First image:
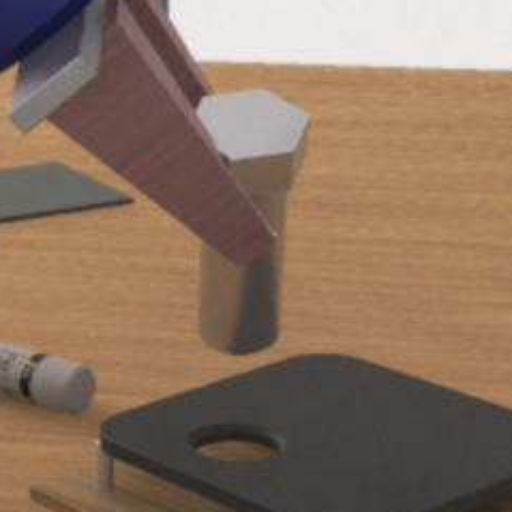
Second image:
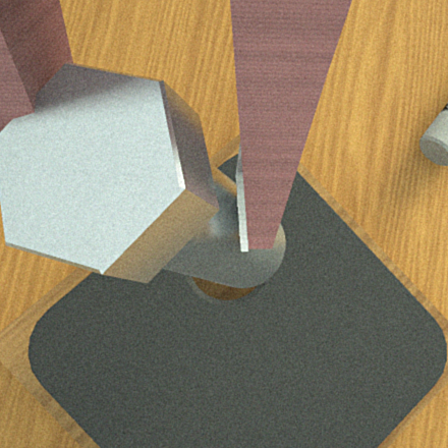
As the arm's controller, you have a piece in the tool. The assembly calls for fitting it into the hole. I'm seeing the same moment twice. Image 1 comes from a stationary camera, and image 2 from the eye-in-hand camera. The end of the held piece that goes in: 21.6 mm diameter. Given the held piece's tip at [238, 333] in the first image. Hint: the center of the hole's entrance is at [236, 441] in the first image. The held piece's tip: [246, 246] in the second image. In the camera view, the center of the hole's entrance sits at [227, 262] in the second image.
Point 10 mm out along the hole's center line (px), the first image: [237, 406]
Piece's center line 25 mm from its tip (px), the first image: [241, 257]
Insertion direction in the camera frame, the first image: [0.02, 0.93, 0.36]
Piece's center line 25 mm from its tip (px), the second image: [206, 226]
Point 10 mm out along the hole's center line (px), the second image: [227, 257]
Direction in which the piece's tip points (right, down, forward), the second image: [0.21, 0.14, 0.97]
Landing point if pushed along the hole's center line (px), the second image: [243, 262]
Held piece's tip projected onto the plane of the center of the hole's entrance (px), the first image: [236, 434]
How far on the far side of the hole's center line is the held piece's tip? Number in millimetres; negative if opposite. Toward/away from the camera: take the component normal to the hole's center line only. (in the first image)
+4.9
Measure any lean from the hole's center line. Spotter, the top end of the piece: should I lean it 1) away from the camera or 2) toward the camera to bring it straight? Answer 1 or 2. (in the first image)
1
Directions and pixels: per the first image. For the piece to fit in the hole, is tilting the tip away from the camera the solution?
No
